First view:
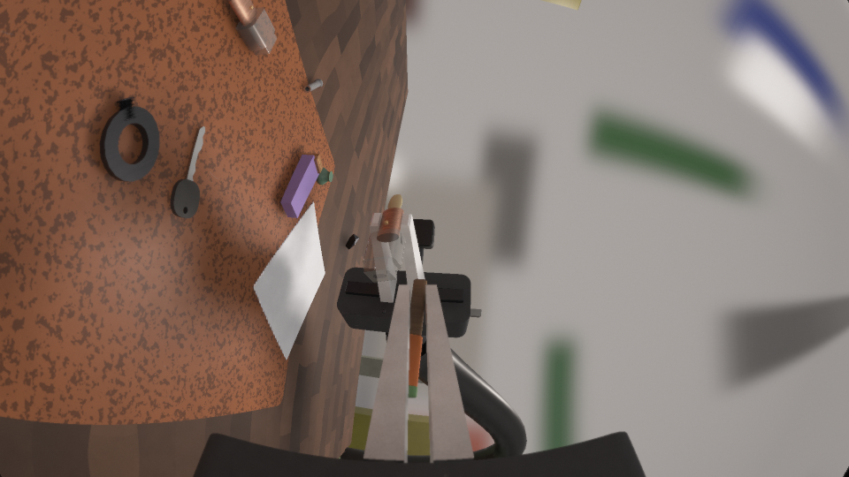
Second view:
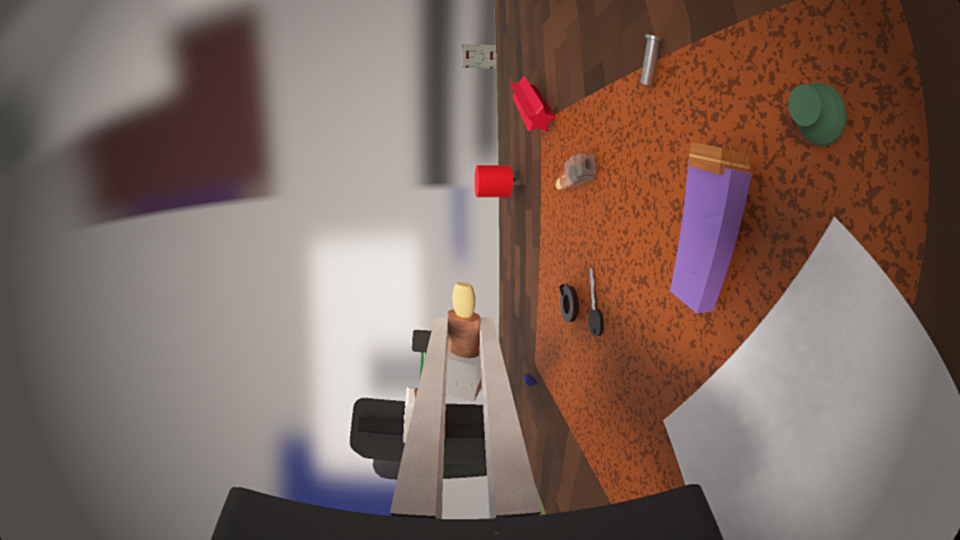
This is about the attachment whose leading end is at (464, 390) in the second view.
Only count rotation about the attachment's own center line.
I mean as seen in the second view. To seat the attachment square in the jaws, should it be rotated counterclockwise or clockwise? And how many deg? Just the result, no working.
20° counterclockwise

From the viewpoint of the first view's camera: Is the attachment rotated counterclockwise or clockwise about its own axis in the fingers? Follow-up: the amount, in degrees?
20° counterclockwise
